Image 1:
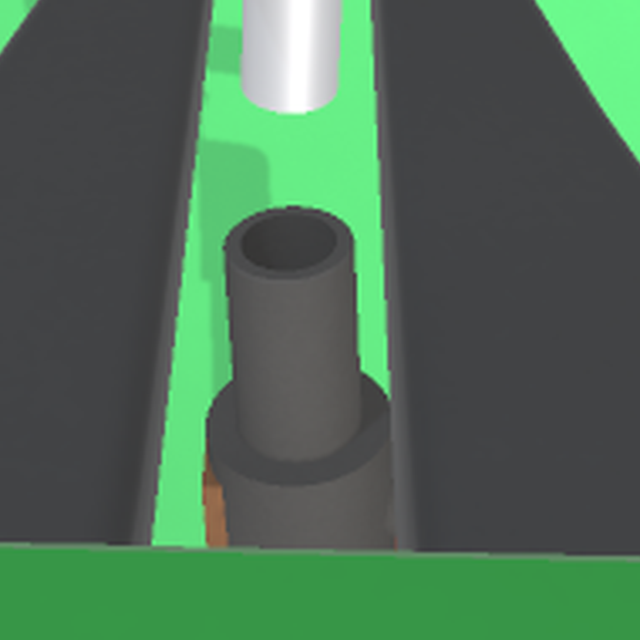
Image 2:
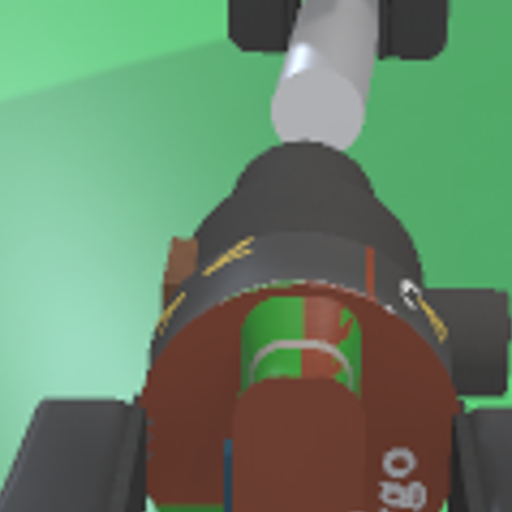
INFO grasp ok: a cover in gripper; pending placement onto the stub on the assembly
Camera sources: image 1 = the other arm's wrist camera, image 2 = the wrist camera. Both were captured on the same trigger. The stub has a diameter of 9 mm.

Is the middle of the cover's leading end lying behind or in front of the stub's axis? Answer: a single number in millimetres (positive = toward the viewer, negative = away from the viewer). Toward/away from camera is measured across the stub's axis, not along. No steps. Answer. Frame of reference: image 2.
-2.0
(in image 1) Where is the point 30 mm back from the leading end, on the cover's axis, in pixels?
(302, 481)
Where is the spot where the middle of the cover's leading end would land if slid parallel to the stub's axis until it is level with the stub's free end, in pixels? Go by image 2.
(321, 134)
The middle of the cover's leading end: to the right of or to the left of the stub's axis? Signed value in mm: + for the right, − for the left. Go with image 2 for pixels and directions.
0.8
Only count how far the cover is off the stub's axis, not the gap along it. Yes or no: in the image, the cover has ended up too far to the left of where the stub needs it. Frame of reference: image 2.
No
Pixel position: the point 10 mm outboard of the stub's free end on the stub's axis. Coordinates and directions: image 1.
(286, 172)
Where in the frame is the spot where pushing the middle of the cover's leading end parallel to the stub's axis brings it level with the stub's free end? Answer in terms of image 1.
(294, 72)
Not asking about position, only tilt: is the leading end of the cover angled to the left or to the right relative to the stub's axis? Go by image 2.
left
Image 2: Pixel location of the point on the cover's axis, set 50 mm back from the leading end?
(299, 432)
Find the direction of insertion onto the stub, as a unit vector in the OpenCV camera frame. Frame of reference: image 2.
[0.07, -0.50, 0.86]
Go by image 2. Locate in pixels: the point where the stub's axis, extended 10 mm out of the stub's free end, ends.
(308, 149)
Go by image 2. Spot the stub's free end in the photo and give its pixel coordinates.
(317, 113)
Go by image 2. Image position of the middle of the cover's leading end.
(303, 212)
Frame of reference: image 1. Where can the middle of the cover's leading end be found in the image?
(288, 241)
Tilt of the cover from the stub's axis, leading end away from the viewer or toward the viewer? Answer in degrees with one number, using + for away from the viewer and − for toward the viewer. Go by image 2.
6
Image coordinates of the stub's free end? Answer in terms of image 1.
(289, 84)
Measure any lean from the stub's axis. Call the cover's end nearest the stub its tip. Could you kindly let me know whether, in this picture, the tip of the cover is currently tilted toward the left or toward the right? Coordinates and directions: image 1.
The tip is tilted toward the left.
